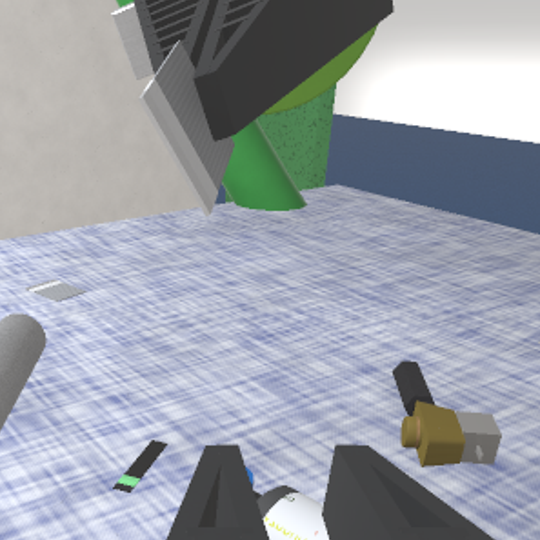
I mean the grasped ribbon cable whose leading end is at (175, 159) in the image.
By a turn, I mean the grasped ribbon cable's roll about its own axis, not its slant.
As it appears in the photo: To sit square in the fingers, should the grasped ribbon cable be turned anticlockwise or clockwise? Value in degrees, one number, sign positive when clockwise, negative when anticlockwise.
+10
